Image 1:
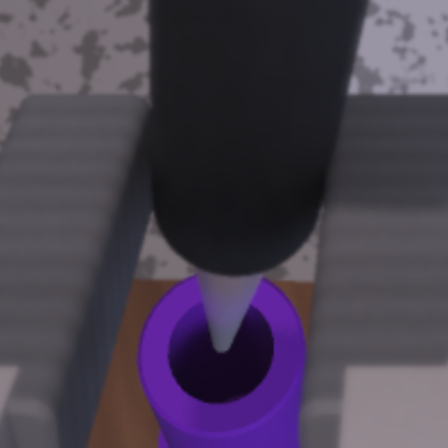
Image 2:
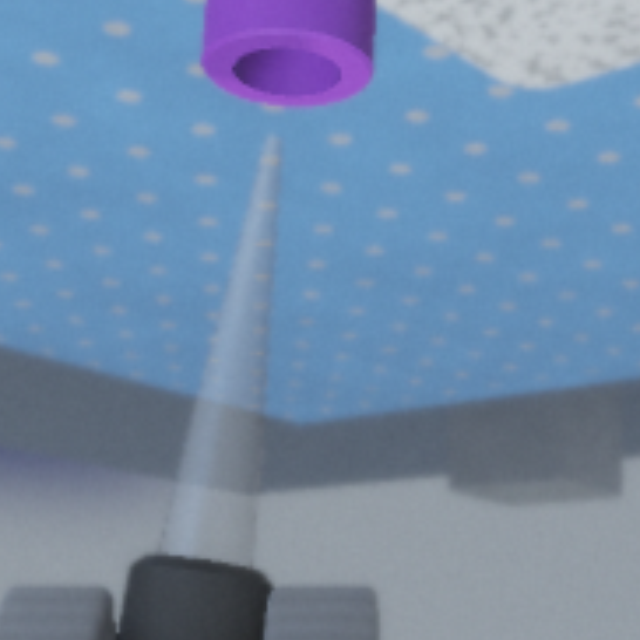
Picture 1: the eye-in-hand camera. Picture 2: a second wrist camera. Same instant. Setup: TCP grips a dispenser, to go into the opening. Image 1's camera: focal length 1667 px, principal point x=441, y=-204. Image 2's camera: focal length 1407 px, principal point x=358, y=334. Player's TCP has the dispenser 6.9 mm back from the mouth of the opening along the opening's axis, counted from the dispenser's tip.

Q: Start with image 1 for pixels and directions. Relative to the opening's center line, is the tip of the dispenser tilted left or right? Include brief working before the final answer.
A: Tip at x=221, y=343
50 mm back along its center line: x=245, y=122
If it were straight, that would be at x=162, y=122
The difference has a component of 79.2 px right
At about 16.33 px/mm, that's 79.2 / 16.33 = 4.8 mm
Its tail end leans asin(4.8 / 50) = 6° that way, so its tip points left
=> Left
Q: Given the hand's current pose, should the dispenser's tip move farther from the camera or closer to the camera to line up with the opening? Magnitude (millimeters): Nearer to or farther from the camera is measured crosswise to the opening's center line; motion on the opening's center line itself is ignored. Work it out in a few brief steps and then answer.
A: Image 1: tip at x=221, y=343, opening at x=221, y=349
Image 2: tip at x=275, y=139, opening at x=287, y=72
Let g be the gap along the axis, d the offset away from image 1's camera, and s the offset to the right in image 1
s ≈ 0.2 mm
In image 1 it looks 0.5 mm out along the axis: 0.27 g + 0.96 d = 0.5
In image 2 it looks 5.7 mm out along the axis: 0.9 g + 0.4 d + 0.17 s = 5.7
Solving: g = 6.9 mm, d = -1.4 mm
=> 1.4 mm farther
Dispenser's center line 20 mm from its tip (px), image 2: x=237, y=363
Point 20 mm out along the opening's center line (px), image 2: x=275, y=289
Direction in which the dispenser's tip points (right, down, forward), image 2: [0.14, -0.96, 0.26]
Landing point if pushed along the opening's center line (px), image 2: x=279, y=66
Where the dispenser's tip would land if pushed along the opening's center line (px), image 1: x=227, y=363
